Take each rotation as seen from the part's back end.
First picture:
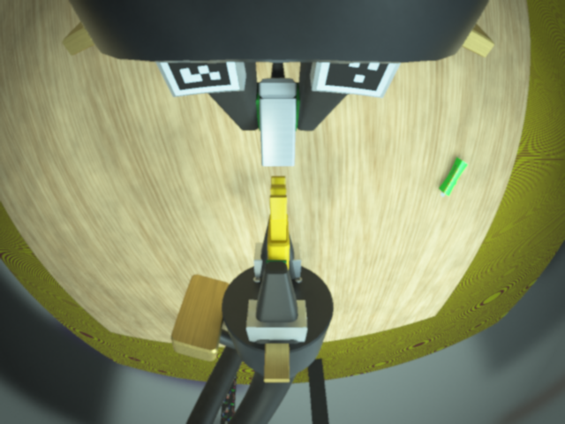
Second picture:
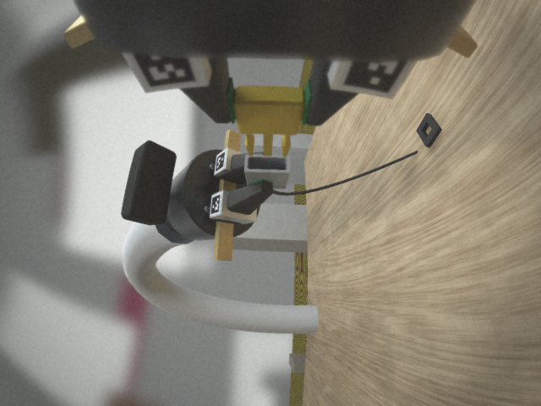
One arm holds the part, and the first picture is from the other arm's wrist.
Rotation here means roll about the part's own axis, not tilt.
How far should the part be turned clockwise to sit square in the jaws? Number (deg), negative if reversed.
0
